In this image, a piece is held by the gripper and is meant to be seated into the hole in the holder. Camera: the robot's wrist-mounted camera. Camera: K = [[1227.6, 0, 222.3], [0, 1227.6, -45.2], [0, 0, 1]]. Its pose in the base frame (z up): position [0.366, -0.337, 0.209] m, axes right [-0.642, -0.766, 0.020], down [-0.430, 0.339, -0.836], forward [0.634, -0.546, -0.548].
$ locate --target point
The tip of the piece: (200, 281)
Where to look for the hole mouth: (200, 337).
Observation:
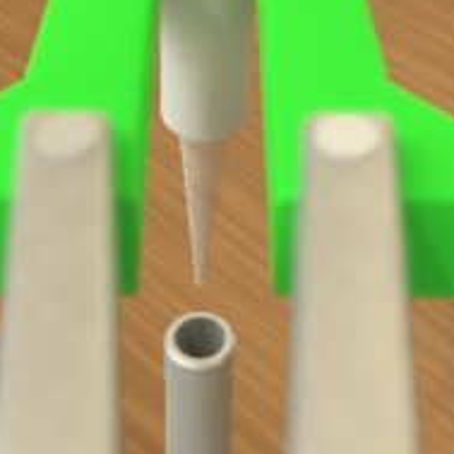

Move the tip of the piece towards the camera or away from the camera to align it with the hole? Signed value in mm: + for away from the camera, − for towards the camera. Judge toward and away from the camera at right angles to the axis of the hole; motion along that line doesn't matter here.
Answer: -0.7
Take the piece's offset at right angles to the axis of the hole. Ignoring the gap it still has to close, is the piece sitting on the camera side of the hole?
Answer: No
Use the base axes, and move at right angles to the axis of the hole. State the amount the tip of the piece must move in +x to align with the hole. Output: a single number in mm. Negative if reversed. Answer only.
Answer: -0.6
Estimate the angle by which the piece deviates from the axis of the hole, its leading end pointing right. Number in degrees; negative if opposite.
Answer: -0.4
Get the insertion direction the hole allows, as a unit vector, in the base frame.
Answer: [0.00, 0.00, -1.00]
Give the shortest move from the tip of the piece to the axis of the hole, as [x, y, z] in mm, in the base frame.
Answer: [-0.6, 0.4, 0.0]
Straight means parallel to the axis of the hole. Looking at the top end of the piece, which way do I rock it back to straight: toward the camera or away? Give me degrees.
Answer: Away from the camera, 2.2°
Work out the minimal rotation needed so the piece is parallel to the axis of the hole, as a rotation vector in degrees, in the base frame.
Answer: [1, 2, 0]
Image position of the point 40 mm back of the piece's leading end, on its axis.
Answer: (206, 44)
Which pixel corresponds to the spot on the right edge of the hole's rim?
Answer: (226, 337)
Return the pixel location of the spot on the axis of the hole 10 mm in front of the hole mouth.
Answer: (200, 286)
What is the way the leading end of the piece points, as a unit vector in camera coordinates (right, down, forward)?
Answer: [-0.03, 0.81, 0.58]
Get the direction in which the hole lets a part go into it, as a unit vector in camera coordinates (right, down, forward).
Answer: [-0.02, 0.84, 0.55]
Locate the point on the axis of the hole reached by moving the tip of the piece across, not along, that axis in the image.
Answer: (200, 286)
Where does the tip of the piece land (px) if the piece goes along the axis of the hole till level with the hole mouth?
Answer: (199, 333)
